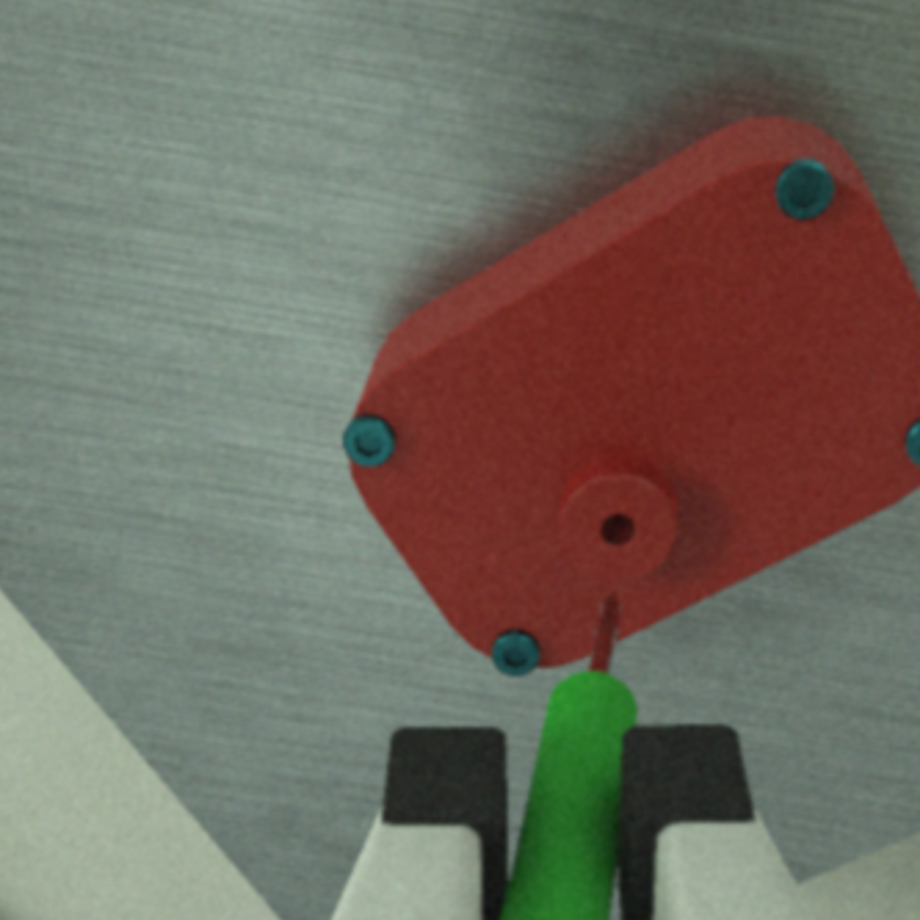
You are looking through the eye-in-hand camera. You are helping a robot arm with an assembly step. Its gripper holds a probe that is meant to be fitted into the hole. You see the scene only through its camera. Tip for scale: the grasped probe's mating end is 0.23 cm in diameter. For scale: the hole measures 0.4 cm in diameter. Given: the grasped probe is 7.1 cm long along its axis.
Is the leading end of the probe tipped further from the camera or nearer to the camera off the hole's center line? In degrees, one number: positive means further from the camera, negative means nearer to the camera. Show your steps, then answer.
If it were straight, the probe would be seen about 27° from end-on
It's seen about 29° from end-on
Its back end leans 29 - 27 = 2° further from the camera, so its leading end points nearer to the camera
=> -2
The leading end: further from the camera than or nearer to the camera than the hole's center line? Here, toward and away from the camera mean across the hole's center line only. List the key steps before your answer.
Leading end at [613, 592], hole at [618, 530]
Gap along the axis ≈ 6.7 mm
Pushed straight in, it lands at [614, 566]
Its miss has a component of 35.4 px further from the camera
Scale that way ≈ 7.8 px/mm
Offset = 35.4 / 7.8 = 4.5 mm
=> Further
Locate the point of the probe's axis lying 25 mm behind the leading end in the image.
[592, 708]
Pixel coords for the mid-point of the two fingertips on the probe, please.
[563, 810]
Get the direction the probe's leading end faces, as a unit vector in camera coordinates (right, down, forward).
[0.13, -0.56, 0.82]
